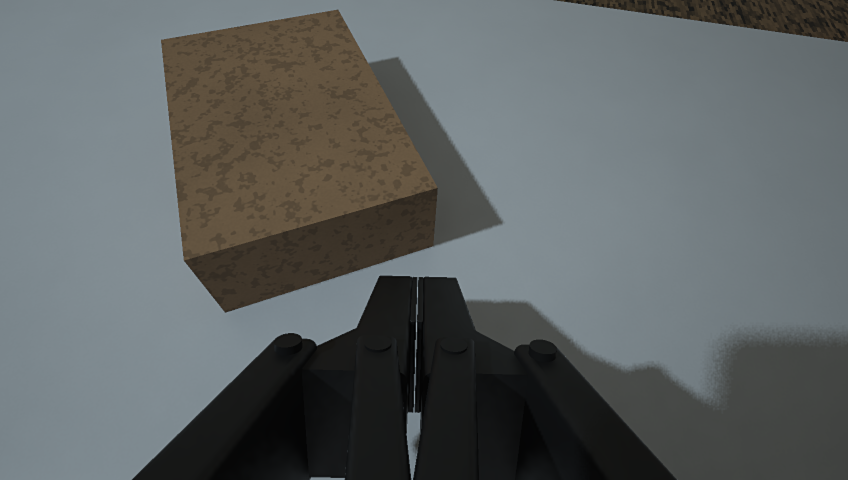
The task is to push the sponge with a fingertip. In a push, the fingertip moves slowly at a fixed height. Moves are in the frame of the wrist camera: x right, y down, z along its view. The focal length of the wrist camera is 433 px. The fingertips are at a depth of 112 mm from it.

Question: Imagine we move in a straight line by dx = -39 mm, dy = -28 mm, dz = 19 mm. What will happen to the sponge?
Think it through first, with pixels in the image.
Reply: The push goes from (416, 317) to (288, 211).
In the image, it goes mostly left.
The center of mass is at (290, 137). Projected to the push's height, it's at (286, 124).
The push's line passes below the center of mass.
Pushing left, below the center of mass, turns it clockwise.
Answer: It slides, and turns clockwise by about 10° (seen from above).

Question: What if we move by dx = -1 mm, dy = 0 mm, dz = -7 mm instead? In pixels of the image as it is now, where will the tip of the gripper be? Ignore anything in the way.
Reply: (411, 321)
